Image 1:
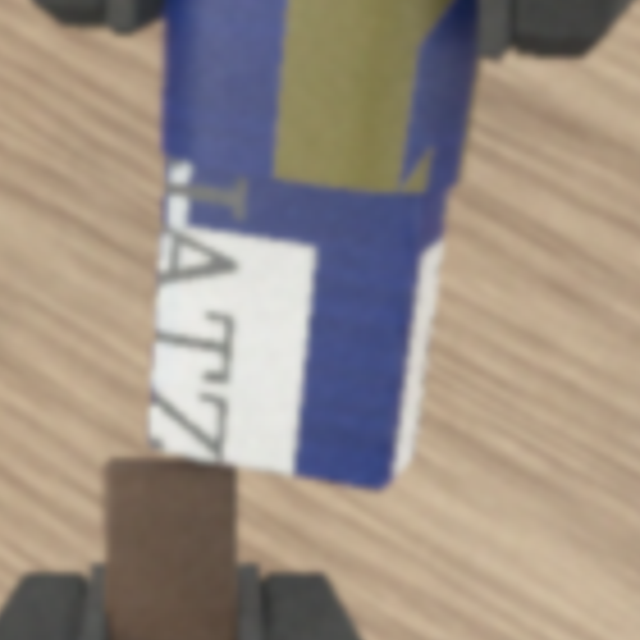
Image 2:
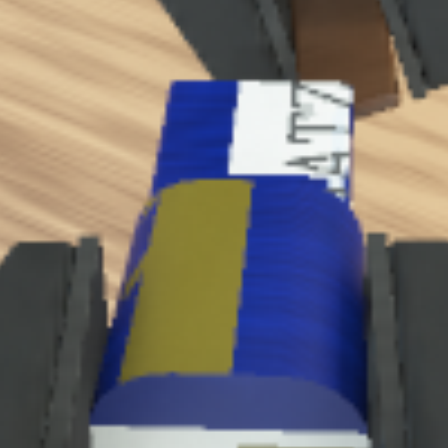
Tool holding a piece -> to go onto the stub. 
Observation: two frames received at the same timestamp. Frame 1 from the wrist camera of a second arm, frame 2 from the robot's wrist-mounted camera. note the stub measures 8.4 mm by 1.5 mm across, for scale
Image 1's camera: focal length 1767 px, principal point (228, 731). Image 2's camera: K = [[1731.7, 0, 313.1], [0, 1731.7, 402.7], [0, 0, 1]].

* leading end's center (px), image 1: (282, 453)
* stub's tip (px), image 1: (170, 459)
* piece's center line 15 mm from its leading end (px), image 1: (307, 194)
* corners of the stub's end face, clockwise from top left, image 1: (104, 456), (237, 456), (237, 462), (102, 462)
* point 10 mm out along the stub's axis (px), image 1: (168, 292)
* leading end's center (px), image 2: (262, 121)
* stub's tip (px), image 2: (352, 116)
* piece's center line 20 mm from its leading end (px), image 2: (246, 274)
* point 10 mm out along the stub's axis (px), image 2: (363, 193)
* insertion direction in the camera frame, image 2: [-0.07, -0.71, 0.70]
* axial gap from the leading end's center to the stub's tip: 1.1 mm
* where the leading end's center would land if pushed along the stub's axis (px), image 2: (262, 113)
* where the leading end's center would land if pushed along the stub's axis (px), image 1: (282, 471)
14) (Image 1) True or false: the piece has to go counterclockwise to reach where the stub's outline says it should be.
True.
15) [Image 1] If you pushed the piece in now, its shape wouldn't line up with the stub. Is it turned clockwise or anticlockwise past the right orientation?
It's turned clockwise past it.
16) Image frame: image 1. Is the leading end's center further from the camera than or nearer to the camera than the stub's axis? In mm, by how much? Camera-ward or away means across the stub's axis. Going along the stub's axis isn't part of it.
2.9 mm nearer
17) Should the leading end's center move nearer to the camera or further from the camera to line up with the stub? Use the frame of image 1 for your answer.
further
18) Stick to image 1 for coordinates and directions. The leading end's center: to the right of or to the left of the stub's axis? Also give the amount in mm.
6.7 mm right
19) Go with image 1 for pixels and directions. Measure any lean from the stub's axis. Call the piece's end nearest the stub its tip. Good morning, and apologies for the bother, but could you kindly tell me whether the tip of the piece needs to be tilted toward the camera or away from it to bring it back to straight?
Toward
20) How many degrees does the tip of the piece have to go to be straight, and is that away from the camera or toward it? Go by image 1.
5°, toward the camera
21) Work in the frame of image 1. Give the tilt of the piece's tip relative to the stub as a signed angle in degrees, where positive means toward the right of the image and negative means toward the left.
-5°
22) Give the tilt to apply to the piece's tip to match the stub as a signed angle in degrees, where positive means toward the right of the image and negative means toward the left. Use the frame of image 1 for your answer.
+5°
